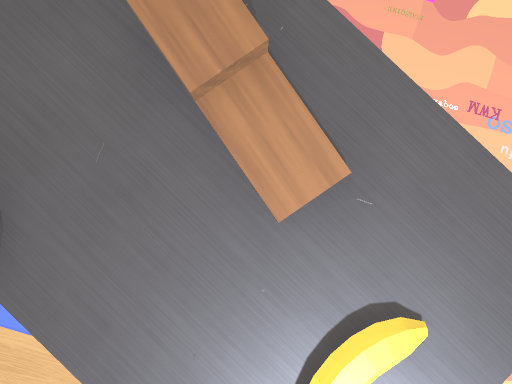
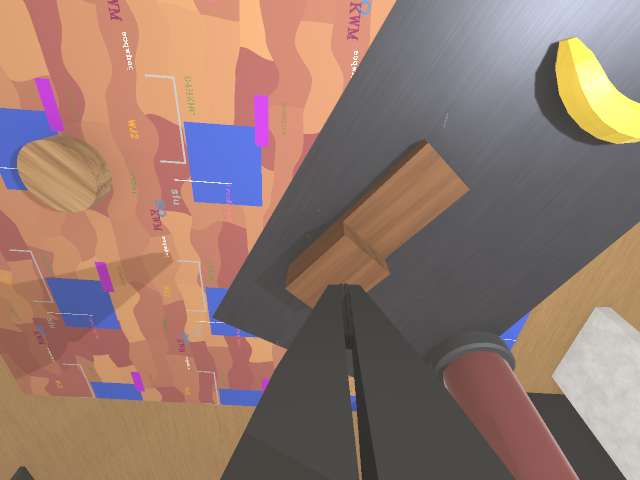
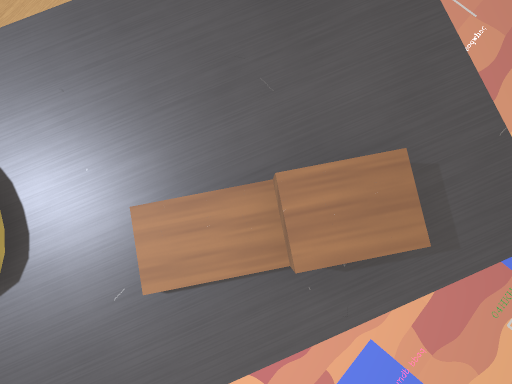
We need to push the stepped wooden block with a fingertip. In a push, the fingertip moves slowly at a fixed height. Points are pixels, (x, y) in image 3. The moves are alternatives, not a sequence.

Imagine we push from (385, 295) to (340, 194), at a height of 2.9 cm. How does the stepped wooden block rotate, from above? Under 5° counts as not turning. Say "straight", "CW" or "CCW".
CCW

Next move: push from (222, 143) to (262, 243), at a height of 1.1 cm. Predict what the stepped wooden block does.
It slides, and turns counterclockwise by about 30° (seen from above).

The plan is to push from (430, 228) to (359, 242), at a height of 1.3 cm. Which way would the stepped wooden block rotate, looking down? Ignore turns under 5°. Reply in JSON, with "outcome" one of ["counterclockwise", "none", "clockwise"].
{"outcome": "clockwise"}

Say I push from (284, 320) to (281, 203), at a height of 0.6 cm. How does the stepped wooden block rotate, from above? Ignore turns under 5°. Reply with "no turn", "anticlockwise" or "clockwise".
clockwise

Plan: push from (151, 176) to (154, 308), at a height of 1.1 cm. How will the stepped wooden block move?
It slides, and turns counterclockwise by about 30° (seen from above).

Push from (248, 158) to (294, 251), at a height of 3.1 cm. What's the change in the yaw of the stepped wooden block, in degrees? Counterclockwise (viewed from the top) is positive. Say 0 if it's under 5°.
0

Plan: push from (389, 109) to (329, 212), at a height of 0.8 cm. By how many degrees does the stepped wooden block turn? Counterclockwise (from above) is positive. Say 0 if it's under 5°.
-17

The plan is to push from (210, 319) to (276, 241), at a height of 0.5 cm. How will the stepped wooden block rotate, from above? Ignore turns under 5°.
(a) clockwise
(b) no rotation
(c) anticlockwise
a

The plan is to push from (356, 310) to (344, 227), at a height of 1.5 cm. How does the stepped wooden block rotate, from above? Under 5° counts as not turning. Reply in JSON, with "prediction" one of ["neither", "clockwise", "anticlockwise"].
{"prediction": "anticlockwise"}

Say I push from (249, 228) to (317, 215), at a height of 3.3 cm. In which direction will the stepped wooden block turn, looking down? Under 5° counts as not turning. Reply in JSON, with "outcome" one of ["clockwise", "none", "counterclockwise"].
{"outcome": "none"}

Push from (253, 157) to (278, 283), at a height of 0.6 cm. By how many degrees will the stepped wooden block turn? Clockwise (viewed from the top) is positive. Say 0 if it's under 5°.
-51

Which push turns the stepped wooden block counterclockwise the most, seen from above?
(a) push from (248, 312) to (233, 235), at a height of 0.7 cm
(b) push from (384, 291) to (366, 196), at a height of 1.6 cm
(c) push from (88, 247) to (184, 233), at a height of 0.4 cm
(b)
